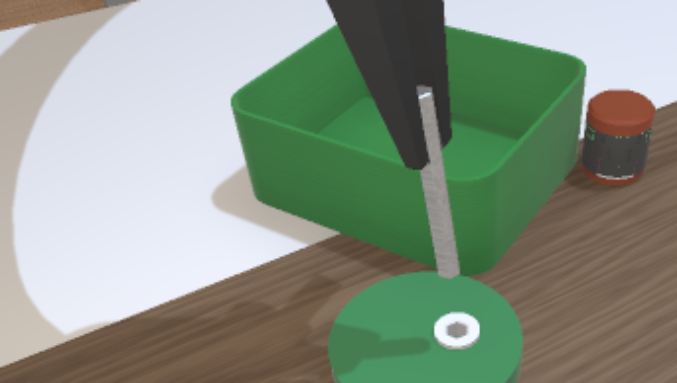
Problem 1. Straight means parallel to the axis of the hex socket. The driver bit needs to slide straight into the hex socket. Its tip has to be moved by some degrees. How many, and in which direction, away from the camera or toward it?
4 degrees, away from the camera.
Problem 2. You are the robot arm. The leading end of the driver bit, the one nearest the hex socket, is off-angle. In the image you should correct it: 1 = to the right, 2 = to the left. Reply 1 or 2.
2
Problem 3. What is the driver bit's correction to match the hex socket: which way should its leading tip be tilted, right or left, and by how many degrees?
Left, 6 degrees
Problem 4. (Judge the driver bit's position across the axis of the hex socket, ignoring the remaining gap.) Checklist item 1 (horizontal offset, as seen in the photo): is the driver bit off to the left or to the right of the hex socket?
Left
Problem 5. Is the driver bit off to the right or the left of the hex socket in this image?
The left
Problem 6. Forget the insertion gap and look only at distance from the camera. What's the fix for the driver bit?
Move it away from the camera.
